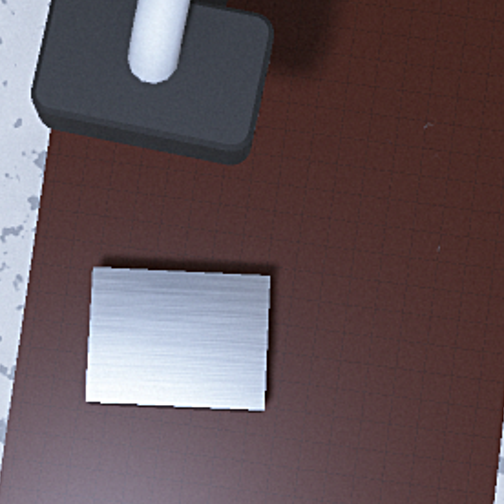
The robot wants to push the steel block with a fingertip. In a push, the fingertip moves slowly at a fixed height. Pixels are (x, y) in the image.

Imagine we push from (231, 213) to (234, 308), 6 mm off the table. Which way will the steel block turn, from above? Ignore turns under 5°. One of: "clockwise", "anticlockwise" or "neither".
clockwise
